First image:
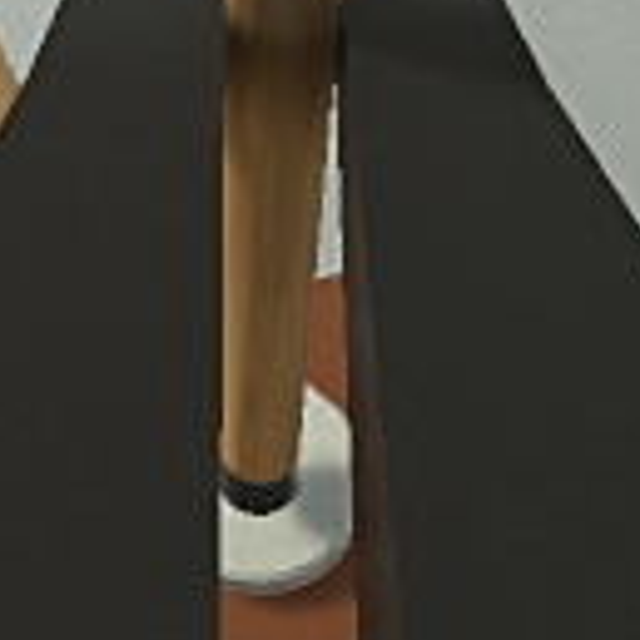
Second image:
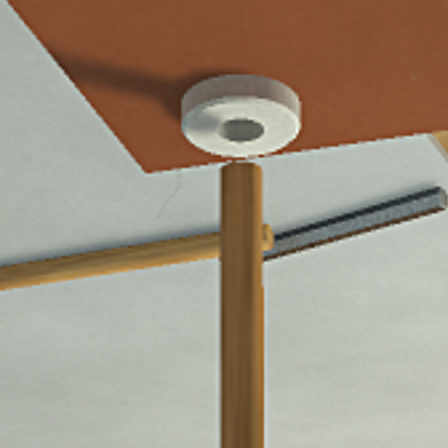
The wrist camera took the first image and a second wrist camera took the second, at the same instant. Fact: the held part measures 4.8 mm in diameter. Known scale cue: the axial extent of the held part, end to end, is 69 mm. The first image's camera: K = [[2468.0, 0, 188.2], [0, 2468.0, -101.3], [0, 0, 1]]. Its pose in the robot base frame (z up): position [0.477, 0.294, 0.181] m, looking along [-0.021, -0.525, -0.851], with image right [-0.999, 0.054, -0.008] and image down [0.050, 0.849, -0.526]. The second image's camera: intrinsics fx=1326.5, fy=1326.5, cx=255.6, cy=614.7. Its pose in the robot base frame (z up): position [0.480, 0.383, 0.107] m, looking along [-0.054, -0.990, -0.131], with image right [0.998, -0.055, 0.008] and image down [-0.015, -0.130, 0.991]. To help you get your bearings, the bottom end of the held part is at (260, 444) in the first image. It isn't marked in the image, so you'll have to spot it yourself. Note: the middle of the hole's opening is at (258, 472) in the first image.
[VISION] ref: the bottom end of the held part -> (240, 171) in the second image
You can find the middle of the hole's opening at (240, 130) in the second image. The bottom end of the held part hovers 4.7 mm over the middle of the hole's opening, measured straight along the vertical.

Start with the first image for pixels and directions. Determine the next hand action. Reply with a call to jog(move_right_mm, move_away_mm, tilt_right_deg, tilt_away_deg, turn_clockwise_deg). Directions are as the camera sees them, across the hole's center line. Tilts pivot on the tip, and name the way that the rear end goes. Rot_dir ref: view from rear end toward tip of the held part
jog(0.0, -0.1, 0, 0, 0)
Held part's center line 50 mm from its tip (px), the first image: (280, 42)
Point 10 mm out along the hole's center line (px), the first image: (261, 415)
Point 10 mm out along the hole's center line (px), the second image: (241, 216)
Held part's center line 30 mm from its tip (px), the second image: (242, 434)
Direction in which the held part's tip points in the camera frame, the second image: [-0.01, -0.99, 0.13]
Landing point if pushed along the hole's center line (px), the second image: (240, 131)
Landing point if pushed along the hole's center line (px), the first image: (258, 470)
